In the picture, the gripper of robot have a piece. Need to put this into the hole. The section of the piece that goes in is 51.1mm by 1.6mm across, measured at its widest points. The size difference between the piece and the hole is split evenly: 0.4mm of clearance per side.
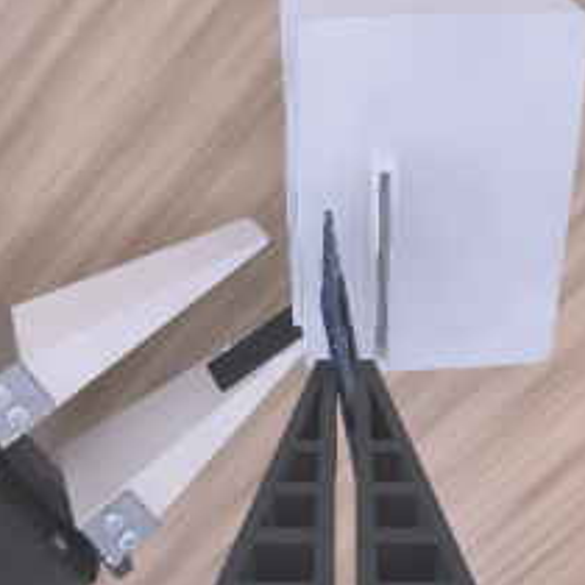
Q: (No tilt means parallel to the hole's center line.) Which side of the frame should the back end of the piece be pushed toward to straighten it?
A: Right
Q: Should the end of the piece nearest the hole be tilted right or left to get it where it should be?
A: left
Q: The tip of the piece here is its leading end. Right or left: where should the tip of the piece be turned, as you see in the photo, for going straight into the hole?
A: left
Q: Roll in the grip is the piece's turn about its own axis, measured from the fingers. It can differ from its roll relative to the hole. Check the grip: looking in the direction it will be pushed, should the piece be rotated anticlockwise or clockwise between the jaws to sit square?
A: It should be rotated clockwise between the jaws.
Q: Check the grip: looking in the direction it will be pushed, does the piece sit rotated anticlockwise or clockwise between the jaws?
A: It sits rotated anticlockwise between the jaws.
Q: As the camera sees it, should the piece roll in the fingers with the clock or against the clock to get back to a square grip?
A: with the clock
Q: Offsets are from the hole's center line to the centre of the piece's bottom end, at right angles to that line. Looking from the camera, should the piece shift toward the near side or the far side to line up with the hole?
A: Near side
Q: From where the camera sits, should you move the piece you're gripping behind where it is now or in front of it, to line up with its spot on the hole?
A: In front
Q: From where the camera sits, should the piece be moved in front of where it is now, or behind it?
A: in front
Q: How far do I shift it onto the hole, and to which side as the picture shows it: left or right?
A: 10 mm to the right
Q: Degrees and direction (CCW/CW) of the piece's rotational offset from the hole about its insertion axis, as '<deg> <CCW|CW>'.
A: 9 CCW
